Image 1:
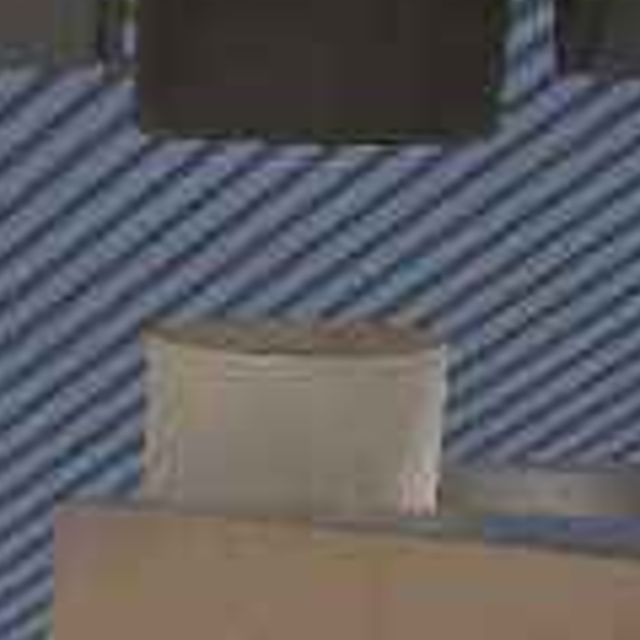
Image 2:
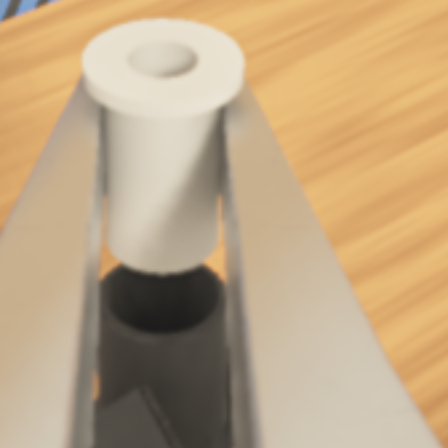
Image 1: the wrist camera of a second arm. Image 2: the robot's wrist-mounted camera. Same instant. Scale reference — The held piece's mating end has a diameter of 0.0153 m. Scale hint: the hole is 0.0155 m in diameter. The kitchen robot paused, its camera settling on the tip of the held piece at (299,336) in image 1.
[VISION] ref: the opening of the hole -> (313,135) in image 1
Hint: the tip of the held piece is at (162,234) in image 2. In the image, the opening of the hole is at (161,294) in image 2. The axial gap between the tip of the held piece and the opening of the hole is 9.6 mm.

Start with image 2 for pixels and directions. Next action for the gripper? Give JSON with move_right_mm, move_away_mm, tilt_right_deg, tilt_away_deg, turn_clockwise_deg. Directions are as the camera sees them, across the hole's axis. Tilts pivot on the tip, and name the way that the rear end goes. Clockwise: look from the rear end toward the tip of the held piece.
{"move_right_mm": -0.1, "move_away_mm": 0.0, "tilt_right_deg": 0, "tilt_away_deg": 0, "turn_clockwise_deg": 0}
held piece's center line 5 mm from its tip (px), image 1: (292,435)
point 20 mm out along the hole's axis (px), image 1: (286,538)
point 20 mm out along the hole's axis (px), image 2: (161,168)
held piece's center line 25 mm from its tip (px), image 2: (162,71)
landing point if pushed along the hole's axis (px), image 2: (162,294)
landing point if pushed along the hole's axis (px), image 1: (312,135)
